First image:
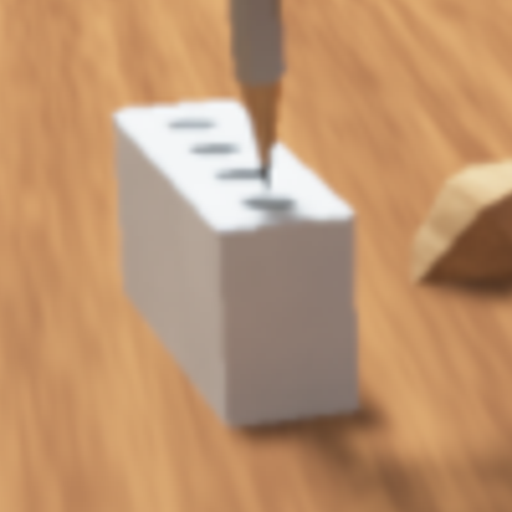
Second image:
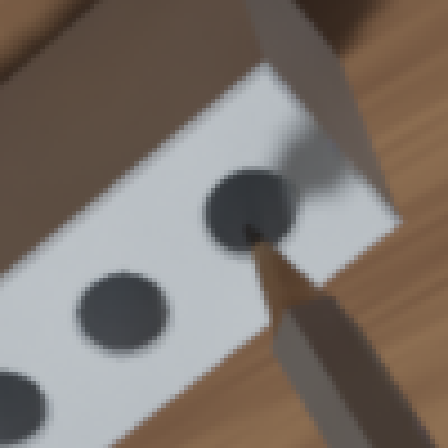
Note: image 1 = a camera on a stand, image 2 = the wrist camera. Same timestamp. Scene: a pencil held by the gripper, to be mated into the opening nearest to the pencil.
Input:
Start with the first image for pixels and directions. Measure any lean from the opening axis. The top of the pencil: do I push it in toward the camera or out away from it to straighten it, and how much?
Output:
Out away from the camera, 9 degrees

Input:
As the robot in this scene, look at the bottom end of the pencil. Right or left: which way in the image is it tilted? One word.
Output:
right

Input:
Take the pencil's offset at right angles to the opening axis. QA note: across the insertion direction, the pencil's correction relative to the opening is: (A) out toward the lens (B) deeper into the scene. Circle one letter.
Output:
A
